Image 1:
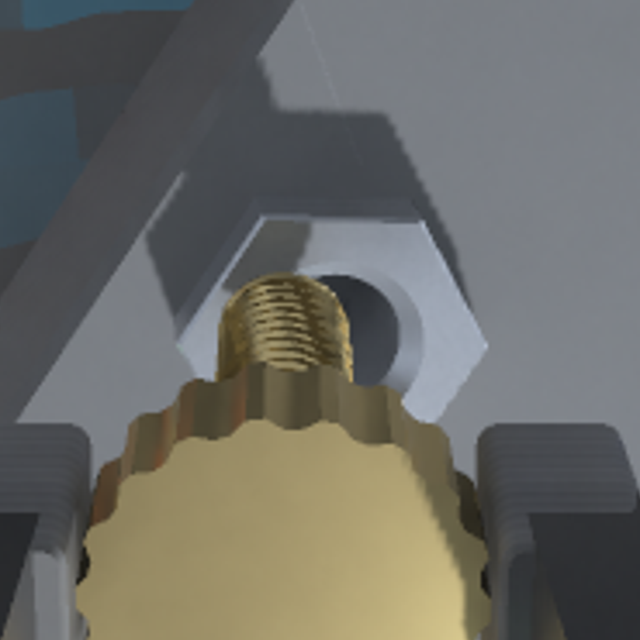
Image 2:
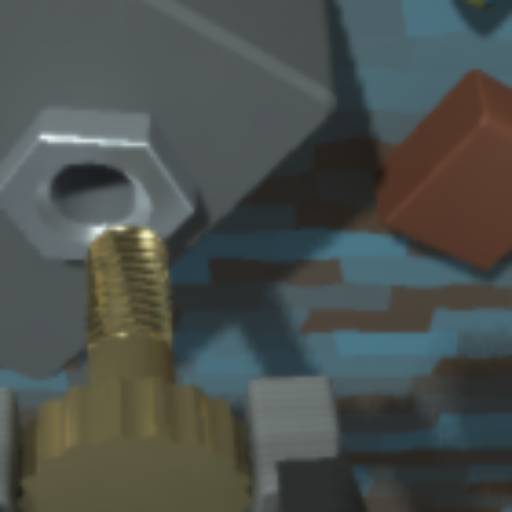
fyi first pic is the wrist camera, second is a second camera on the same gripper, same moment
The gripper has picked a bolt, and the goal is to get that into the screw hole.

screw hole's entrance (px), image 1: (334, 347)
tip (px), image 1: (283, 328)
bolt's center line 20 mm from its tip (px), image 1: (284, 437)
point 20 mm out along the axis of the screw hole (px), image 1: (365, 440)
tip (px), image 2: (126, 252)
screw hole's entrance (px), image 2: (92, 205)
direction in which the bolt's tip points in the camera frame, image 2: [-0.01, -0.71, 0.70]
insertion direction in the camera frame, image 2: [0.09, -0.75, 0.65]
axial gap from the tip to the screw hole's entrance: 5.1 mm
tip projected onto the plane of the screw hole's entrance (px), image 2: (129, 226)
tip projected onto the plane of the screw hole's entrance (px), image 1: (278, 307)
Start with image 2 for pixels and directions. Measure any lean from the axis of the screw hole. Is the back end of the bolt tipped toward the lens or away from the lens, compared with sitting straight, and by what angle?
Toward the lens, 4°
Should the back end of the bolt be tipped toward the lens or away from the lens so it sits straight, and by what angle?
Away from the lens, 4°
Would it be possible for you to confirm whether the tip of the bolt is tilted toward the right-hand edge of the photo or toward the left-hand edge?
It is tilted toward the left-hand edge.
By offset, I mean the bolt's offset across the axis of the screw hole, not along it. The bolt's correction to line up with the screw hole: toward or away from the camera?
Toward
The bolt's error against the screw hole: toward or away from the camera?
Away
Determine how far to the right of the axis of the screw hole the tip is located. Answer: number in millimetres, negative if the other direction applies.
5.8
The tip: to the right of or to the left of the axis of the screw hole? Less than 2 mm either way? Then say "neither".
right
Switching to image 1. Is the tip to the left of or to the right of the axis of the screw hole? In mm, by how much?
4.0 mm left
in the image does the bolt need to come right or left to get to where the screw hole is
right
